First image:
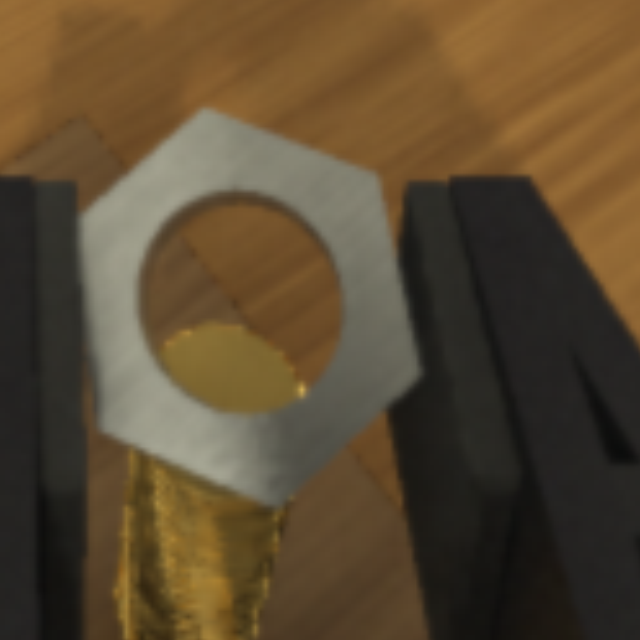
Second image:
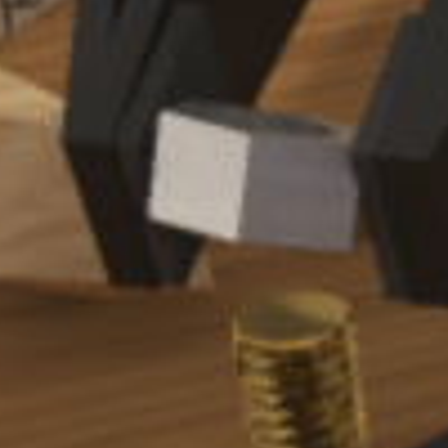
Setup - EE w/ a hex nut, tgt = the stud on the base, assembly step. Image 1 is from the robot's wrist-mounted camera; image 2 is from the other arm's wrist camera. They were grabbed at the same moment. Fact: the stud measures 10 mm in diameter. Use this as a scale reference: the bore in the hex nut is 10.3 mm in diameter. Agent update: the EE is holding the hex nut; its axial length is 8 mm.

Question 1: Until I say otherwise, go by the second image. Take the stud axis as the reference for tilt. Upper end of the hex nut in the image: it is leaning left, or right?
right
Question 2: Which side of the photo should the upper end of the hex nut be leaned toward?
The left.
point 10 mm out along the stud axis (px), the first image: [237, 337]
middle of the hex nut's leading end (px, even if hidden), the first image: [244, 307]
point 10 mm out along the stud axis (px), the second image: [275, 203]
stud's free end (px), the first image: [223, 409]
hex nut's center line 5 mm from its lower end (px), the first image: [241, 302]
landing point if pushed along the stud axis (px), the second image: [274, 327]
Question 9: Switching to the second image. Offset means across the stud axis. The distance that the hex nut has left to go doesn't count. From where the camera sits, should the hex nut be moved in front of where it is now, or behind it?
behind
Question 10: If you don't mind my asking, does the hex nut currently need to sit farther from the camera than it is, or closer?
farther
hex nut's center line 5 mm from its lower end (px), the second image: [269, 167]
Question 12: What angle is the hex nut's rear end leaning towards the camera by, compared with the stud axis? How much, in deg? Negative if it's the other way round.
-16
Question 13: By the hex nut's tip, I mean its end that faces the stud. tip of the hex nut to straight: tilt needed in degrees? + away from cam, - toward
+16°
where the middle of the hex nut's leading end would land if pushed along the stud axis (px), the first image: [232, 370]
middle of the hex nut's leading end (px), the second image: [261, 230]
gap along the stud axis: 8.6 mm
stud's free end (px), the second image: [290, 316]
